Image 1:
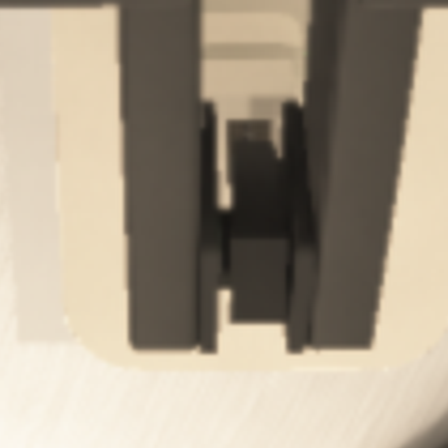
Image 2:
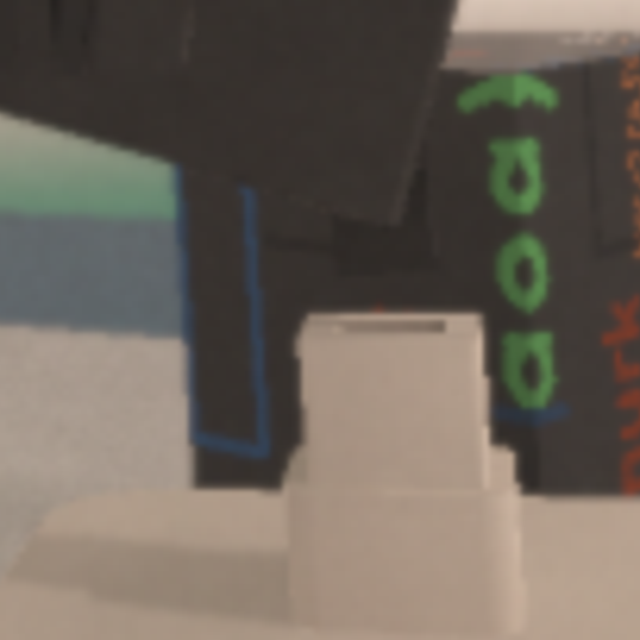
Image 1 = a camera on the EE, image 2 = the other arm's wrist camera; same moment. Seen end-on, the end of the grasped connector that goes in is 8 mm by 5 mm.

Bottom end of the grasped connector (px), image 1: (252, 170)
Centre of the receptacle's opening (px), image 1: (250, 152)
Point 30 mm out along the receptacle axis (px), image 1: (265, 280)
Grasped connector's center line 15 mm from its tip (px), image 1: (255, 227)
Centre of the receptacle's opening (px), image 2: (390, 326)
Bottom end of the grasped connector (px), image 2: (388, 268)
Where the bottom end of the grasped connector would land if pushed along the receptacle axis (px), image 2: (391, 326)
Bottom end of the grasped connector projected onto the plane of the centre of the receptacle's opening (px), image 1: (250, 153)
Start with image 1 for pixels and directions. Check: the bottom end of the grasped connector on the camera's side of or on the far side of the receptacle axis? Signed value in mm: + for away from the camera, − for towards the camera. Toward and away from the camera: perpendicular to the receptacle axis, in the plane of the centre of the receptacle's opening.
0.1
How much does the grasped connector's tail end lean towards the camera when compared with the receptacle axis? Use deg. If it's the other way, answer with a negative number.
3
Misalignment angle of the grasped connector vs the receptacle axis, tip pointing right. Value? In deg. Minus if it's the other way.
2
